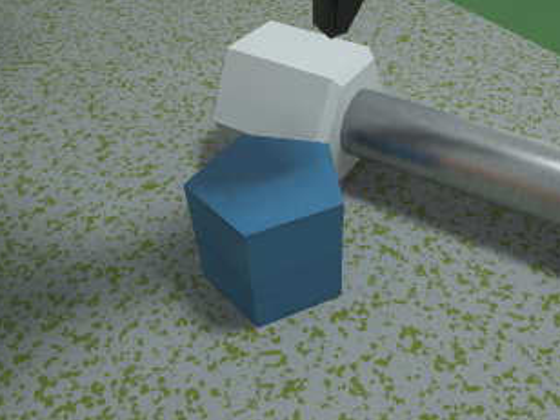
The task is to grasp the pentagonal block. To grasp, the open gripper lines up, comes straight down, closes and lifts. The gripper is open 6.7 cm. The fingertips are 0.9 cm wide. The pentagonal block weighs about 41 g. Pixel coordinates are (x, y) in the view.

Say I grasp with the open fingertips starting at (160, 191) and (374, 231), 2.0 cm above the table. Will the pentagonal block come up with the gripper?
Yes.
